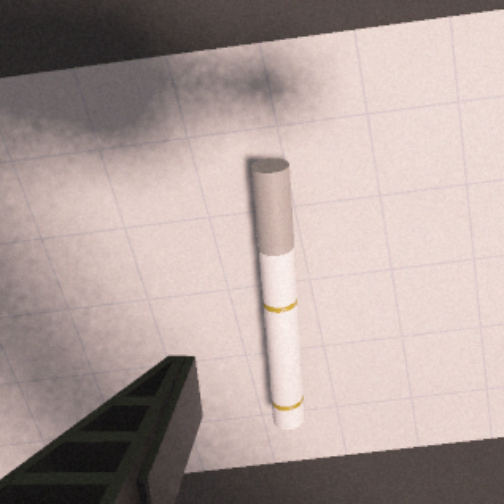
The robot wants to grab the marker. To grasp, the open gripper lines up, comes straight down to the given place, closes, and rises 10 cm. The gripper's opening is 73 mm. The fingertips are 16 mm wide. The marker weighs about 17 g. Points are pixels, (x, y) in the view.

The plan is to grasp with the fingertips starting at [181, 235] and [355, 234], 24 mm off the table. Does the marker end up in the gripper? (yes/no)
no
